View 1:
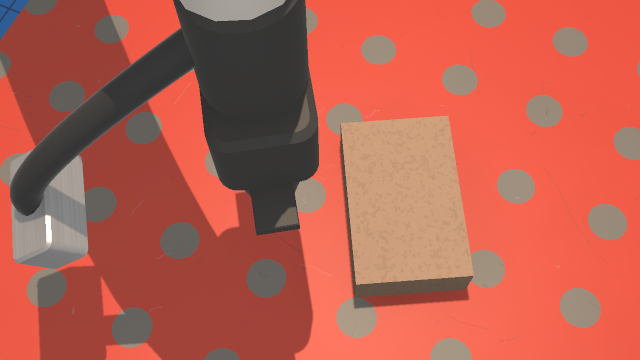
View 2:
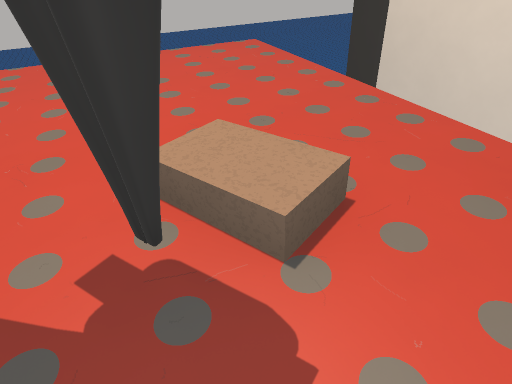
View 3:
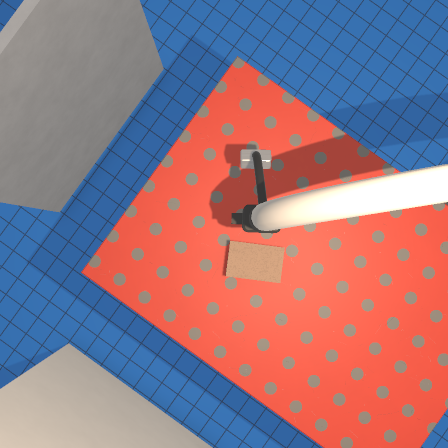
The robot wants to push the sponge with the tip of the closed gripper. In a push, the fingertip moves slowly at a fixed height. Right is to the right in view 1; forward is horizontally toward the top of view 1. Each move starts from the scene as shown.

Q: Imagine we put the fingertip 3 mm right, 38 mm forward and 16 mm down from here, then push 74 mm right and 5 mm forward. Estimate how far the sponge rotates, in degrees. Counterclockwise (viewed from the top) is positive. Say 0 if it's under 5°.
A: -33

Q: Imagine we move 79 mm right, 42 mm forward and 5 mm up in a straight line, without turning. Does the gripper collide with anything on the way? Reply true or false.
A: true

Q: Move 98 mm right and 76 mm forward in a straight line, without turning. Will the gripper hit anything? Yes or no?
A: Yes

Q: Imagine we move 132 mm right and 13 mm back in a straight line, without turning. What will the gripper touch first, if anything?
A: The sponge

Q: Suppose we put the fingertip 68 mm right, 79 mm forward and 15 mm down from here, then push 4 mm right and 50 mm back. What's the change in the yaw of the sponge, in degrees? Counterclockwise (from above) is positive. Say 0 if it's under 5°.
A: 0

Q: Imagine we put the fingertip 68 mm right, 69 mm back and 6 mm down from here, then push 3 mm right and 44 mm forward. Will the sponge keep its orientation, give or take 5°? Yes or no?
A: Yes

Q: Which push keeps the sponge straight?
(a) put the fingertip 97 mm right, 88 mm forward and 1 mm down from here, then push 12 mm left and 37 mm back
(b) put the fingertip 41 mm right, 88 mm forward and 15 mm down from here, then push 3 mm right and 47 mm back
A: (a)
